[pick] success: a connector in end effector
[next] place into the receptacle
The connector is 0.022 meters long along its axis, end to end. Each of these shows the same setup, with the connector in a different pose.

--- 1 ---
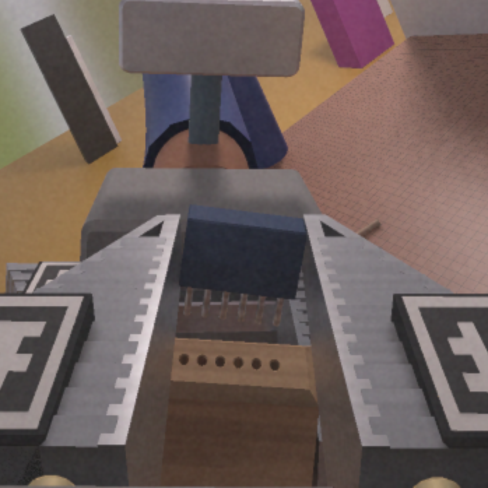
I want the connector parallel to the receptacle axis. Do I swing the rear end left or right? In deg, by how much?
Left, 5.7 degrees

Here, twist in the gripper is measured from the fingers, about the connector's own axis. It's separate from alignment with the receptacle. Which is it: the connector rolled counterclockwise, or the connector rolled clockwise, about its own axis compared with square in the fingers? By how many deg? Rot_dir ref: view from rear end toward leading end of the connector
Counterclockwise, 0.3 degrees

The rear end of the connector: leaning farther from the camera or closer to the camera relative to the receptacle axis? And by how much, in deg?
Farther, 3.4 degrees

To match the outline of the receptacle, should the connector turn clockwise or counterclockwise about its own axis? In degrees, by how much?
Clockwise, 1.5 degrees

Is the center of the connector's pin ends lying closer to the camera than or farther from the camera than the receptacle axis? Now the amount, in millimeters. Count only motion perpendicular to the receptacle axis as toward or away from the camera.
Farther, 2.7 mm

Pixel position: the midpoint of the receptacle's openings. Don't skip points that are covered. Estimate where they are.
(229, 362)

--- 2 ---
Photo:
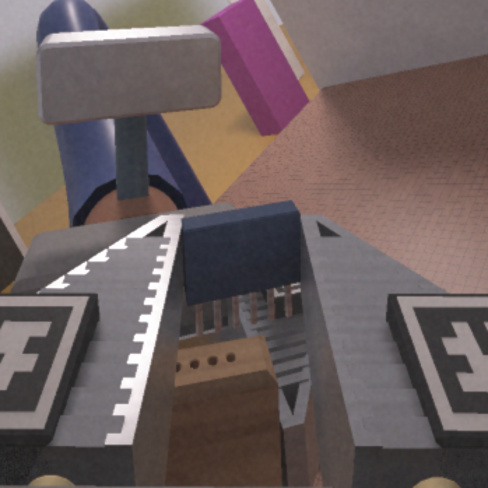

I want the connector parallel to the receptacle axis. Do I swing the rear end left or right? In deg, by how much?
0.0 degrees

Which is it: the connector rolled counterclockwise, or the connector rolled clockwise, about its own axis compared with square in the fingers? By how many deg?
Counterclockwise, 13.8 degrees

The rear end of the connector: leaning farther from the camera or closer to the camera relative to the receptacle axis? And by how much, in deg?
0.0 degrees

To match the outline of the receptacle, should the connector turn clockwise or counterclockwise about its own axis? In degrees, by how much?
Clockwise, 3.5 degrees

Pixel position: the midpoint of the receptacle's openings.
(185, 365)

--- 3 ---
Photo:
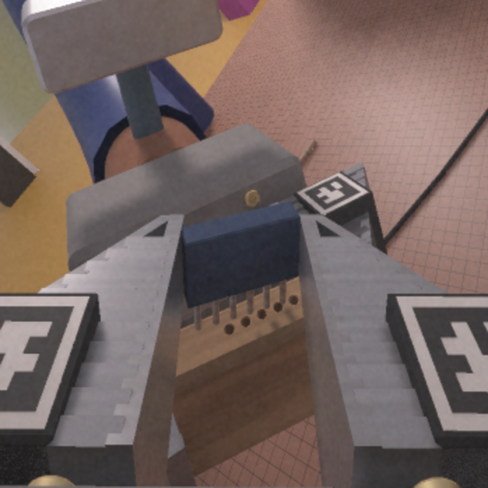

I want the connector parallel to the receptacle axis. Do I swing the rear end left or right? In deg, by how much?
Left, 10.7 degrees

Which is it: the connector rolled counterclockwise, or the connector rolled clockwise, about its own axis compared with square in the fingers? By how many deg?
Counterclockwise, 18.5 degrees

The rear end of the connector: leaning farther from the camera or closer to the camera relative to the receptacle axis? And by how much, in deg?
Farther, 1.7 degrees

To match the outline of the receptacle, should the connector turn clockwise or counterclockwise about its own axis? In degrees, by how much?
Clockwise, 0.9 degrees

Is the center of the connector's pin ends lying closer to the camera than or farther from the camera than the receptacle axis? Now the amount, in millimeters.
Closer, 0.8 mm

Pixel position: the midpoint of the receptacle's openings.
(270, 310)

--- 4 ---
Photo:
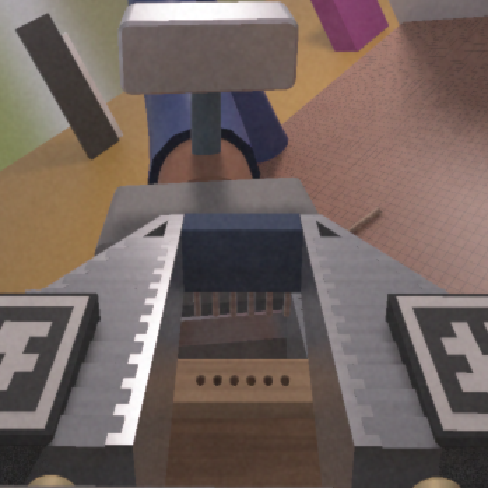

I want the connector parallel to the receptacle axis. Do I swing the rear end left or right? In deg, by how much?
0.0 degrees

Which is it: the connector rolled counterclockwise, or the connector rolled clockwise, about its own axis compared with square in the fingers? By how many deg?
0.0 degrees

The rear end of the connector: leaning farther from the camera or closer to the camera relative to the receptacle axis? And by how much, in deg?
0.0 degrees

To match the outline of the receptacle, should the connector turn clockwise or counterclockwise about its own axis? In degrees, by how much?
0.0 degrees

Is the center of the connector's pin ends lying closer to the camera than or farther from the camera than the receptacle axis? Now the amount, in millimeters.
0.0 mm

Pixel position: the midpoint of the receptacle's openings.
(242, 380)

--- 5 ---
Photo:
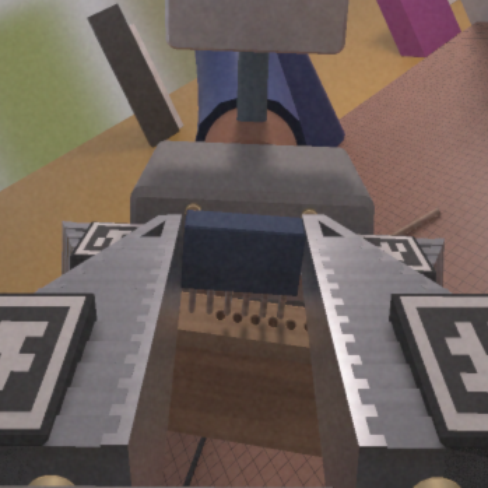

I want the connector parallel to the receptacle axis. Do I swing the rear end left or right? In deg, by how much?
Left, 5.1 degrees

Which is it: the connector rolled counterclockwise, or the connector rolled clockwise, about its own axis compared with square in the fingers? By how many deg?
0.0 degrees

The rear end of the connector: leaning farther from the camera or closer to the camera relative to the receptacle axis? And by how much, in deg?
Closer, 0.4 degrees

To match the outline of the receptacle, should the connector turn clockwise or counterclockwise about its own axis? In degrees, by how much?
Clockwise, 8.0 degrees

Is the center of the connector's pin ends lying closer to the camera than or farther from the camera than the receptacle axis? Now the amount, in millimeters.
Farther, 0.3 mm

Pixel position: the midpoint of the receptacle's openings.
(264, 321)

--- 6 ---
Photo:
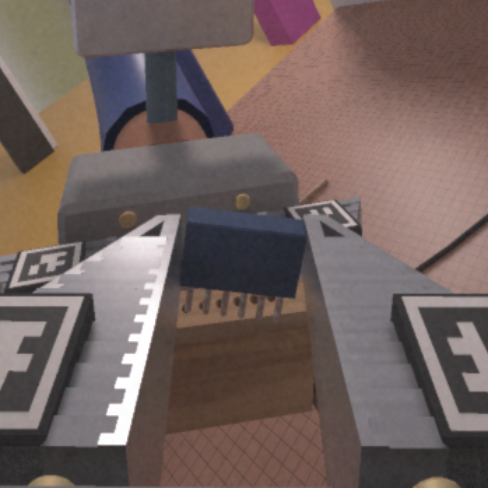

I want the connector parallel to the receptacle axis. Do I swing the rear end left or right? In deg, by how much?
Left, 7.8 degrees

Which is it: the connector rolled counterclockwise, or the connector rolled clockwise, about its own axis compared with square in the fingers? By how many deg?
Counterclockwise, 0.1 degrees

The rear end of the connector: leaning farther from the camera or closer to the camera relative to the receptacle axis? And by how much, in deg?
Farther, 0.9 degrees

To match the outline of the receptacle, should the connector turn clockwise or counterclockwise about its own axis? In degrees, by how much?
Counterclockwise, 8.2 degrees

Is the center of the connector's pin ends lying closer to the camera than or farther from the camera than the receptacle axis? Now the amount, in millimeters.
Closer, 3.9 mm

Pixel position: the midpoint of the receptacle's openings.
(229, 302)

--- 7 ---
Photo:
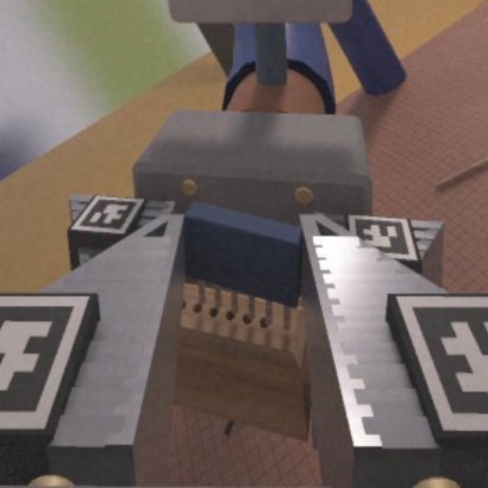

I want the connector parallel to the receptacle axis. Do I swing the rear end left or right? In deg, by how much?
Left, 6.9 degrees

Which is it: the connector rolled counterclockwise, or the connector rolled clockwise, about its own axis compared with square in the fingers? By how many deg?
Clockwise, 18.7 degrees

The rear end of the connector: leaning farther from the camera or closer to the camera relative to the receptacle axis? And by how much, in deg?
Farther, 6.2 degrees

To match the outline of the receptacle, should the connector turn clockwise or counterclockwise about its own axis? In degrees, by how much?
Counterclockwise, 3.0 degrees

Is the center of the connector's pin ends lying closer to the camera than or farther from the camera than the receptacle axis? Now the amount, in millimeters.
Closer, 2.0 mm

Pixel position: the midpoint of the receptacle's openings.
(221, 313)

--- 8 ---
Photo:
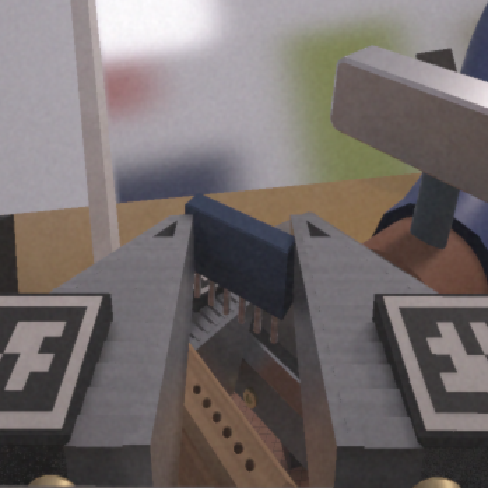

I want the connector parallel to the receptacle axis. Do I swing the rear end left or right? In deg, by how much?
0.0 degrees

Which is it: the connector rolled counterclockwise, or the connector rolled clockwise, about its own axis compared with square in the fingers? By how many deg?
Clockwise, 30.8 degrees

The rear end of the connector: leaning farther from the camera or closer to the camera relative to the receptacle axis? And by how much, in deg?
0.0 degrees

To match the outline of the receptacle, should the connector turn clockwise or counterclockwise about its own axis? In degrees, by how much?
Clockwise, 19.1 degrees

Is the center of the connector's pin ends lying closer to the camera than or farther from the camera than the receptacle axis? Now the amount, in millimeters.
Farther, 1.2 mm

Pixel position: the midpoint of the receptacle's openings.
(221, 424)
